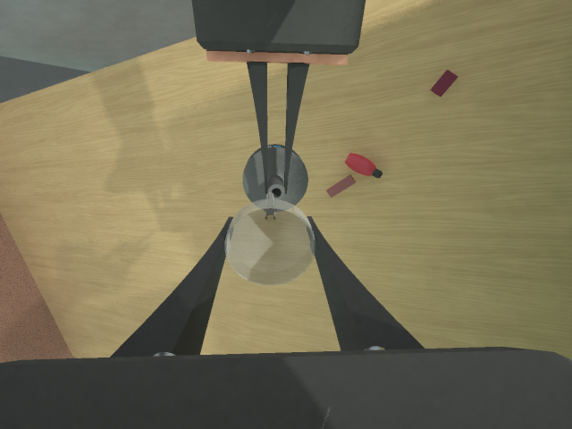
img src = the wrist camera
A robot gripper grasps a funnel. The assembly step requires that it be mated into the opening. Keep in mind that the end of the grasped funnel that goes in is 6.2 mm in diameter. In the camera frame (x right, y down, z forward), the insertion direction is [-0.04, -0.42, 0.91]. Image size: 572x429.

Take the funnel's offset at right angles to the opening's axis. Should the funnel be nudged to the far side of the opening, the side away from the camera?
Yes

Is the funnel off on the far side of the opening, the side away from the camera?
No

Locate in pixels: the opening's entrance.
[276, 192]

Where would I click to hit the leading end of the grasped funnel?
[270, 195]

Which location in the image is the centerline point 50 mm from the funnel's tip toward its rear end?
[270, 223]

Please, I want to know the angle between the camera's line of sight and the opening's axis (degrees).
18°

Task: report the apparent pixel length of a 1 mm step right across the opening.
1.2

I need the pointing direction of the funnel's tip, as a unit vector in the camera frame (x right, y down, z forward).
[-0.04, -0.42, 0.91]

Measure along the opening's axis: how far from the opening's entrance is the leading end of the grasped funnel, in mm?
Can't tell exactly from this far: roughly 9 to 30 mm. A closer look would help.

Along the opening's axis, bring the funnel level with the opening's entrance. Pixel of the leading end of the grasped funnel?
[270, 188]

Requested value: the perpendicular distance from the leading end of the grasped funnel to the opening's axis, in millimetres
6.3 mm
